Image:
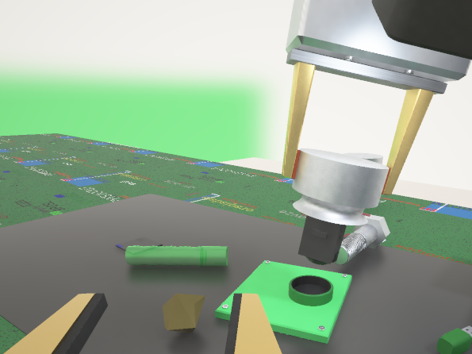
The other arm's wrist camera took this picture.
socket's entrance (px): (311, 284)
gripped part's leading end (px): (317, 260)
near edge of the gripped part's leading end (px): (317, 264)
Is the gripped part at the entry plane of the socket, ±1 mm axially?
no
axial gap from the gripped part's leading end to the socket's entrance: 21.0 mm
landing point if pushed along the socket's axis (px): (315, 286)
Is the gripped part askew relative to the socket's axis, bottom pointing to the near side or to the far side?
near side
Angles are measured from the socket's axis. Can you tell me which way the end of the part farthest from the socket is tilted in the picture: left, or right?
Right
